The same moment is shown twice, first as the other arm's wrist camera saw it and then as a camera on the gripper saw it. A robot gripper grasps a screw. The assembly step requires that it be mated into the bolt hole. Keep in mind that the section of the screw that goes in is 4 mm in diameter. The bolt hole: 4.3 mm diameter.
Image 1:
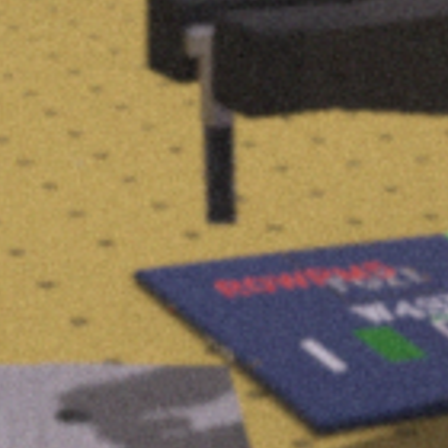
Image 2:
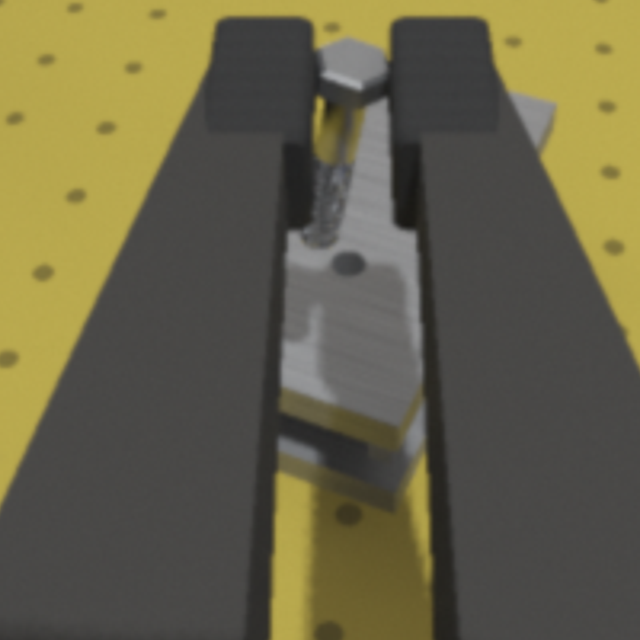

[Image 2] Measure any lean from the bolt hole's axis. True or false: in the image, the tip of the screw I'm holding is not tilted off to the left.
False
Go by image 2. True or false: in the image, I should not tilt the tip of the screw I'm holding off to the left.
True
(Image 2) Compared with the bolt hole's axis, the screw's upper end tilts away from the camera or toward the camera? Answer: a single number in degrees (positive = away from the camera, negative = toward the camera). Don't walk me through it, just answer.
-0.8
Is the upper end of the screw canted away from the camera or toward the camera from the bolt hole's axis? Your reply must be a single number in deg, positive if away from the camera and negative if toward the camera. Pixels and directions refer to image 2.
-0.8
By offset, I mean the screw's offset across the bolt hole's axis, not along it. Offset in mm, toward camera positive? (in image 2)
17.2 mm
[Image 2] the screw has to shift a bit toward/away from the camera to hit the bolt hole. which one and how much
away, 17.2 mm
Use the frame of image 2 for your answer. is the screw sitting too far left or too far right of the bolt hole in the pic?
too far left
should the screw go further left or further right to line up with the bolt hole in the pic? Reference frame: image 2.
further right
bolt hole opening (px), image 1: x=72, y=416
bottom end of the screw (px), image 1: x=221, y=222
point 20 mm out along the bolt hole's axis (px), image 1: x=74, y=256
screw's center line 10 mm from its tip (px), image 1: x=218, y=136
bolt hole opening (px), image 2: x=348, y=263
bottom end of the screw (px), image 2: x=318, y=236
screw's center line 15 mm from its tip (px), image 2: x=341, y=122
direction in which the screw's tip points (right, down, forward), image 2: [-0.16, 0.79, 0.59]
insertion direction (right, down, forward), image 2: [0.00, 0.81, 0.59]
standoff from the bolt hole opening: 22.6 mm
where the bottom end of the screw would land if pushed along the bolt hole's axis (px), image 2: x=322, y=376
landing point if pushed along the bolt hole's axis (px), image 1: x=212, y=400
